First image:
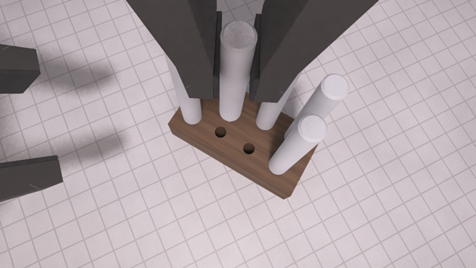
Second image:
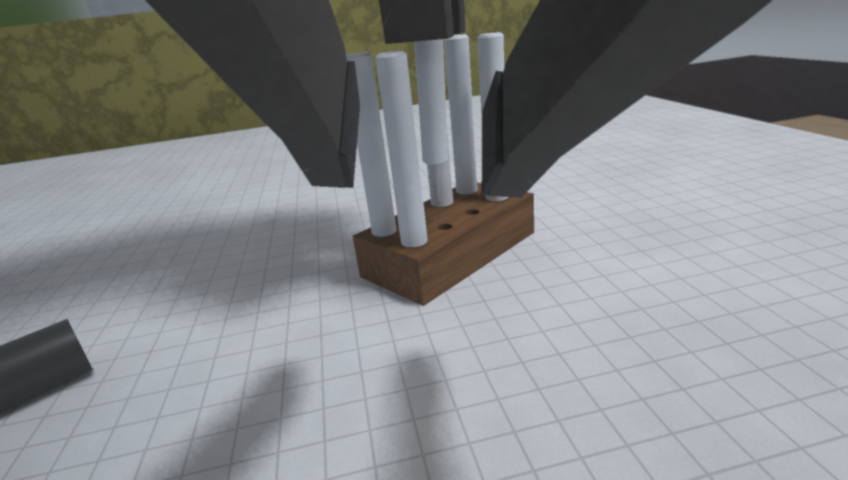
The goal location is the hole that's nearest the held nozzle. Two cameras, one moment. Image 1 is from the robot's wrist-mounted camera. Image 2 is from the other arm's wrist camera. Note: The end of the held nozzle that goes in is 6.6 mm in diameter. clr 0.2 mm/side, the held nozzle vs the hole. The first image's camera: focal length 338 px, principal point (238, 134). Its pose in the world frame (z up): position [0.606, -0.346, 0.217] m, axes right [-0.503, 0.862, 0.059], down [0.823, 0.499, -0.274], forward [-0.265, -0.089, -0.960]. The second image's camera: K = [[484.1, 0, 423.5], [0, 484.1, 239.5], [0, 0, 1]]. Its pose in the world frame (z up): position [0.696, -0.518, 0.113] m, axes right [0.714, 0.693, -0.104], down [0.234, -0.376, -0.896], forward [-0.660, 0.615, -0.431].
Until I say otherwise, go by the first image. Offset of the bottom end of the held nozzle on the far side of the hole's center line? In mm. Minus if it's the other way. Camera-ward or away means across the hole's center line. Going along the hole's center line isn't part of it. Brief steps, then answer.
The first image: tip at (229, 121), hole at (220, 132)
The second image: tip at (437, 202), hole at (445, 226)
Let g be the gap along the axis, d the offset away from the first image's camera, and s the offset to the right in the first image
s ≈ 4.5 mm
In the first image it looks 6.4 mm out along the axis: 0.28 g + 0.96 d - 0.04 s = 6.4
In the second image it looks 11.3 mm out along the axis: 0.91 g + 0.12 d + 0.39 s = 11.3
Solving: g = 10.0 mm, d = 3.9 mm
So: 3.9

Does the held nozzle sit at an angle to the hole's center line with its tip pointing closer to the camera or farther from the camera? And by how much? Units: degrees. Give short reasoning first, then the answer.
If it were straight, the held nozzle would be seen about 18° from end-on
It's seen about 16° from end-on
Its top leans 18 - 16 = 2° closer to the camera, so its tip points farther from the camera
So: Farther, 2°
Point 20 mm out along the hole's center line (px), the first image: (220, 121)
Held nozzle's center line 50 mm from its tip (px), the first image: (232, 90)
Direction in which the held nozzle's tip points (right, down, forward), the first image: [-0.06, 0.23, 0.97]
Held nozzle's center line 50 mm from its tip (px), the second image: (431, 89)
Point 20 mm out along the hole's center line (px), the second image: (441, 185)
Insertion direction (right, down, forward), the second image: [0.10, 0.90, 0.43]
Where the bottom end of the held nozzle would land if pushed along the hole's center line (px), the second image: (439, 222)
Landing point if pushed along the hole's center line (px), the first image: (228, 126)

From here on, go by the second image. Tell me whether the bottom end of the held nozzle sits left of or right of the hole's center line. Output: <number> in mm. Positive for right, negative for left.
-2.4

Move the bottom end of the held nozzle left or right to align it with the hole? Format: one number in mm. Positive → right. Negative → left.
2.4
